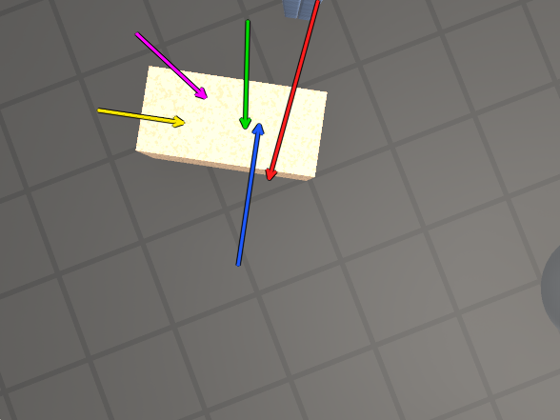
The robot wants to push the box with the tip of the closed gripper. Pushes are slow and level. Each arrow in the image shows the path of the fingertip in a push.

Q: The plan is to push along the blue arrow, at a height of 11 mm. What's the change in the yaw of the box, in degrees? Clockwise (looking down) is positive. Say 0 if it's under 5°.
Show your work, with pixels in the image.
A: The push goes from (238, 264) to (259, 125).
In the image, it goes mostly up.
The center of mass is at (233, 127).
The push's line passes right of the center of mass.
Pushing up, right of the center of mass, turns it counterclockwise.
Answer: -23
